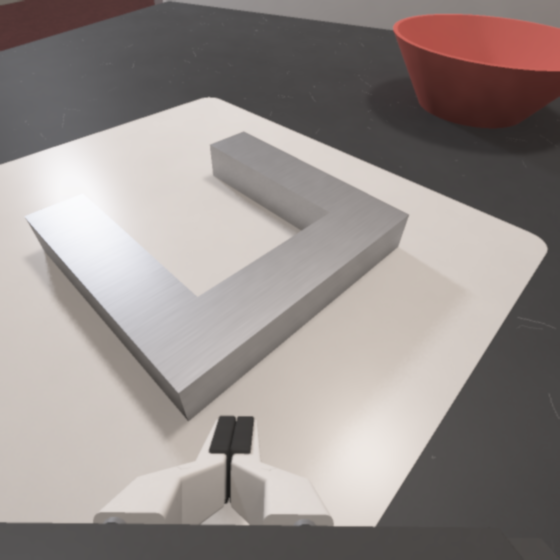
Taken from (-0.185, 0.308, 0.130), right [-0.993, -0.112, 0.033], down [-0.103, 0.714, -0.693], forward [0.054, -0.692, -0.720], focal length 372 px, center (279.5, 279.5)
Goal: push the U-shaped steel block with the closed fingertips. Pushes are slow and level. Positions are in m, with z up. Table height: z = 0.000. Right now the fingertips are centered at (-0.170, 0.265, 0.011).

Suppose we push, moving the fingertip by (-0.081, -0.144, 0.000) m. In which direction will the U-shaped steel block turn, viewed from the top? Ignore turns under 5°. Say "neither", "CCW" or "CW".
neither

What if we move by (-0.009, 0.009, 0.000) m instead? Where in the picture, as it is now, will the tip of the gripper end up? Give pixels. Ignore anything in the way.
(259, 474)

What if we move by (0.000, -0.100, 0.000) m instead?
(274, 237)
